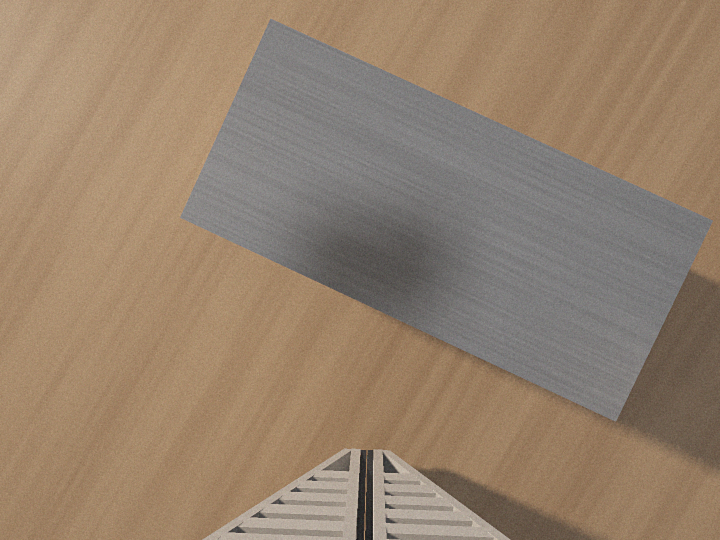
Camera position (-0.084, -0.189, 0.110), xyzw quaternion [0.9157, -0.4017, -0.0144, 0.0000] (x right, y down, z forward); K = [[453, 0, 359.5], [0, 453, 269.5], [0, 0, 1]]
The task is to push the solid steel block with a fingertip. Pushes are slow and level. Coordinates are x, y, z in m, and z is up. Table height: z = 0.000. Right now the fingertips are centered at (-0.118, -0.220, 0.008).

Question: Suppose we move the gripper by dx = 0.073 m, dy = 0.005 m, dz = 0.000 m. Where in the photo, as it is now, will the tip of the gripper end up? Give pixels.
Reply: (575, 215)

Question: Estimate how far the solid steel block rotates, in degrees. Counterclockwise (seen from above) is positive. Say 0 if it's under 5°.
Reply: 47
